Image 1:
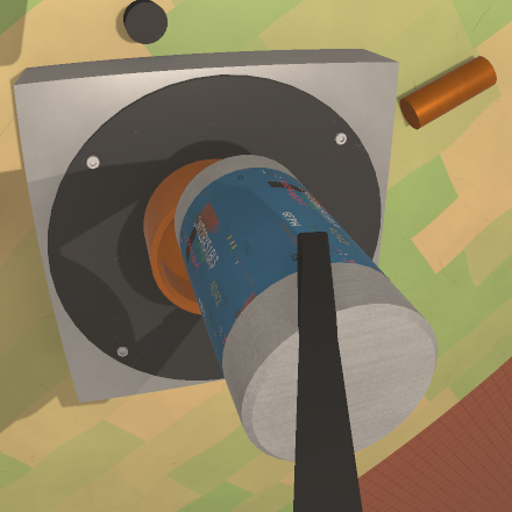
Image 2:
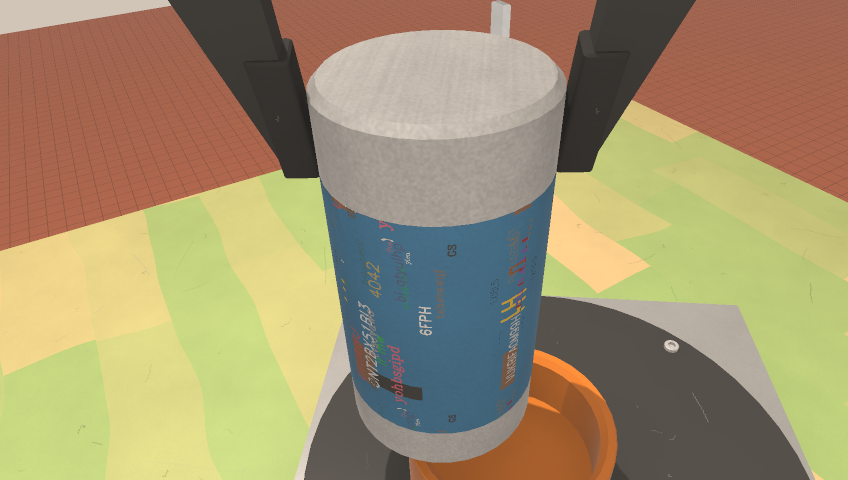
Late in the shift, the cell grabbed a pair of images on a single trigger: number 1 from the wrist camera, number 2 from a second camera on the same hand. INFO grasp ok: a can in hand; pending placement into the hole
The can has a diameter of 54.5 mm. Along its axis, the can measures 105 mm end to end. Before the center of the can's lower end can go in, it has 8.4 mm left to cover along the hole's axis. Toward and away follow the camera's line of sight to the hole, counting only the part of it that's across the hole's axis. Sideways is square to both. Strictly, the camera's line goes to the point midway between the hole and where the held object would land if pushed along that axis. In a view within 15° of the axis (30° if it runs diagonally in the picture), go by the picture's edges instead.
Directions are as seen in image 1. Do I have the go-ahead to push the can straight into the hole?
Not yet. Move the can 13 mm to the left and 19 mm away from the viewer. Then slide it straight in.
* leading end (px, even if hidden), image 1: (240, 216)
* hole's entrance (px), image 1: (225, 255)
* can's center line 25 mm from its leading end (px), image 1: (257, 246)
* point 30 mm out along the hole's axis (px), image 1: (243, 293)
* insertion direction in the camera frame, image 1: [-0.35, -0.39, 0.85]
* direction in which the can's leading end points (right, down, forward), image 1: [-0.35, -0.39, 0.85]
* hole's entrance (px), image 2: (510, 422)
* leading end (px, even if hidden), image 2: (441, 388)
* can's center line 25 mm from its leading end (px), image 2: (440, 334)
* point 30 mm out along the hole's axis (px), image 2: (516, 358)
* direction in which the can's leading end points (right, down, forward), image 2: [0.03, 0.79, 0.61]
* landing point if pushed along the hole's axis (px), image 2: (441, 404)
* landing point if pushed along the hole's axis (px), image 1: (235, 208)
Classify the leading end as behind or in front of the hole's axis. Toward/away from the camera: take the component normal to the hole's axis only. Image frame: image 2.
behind
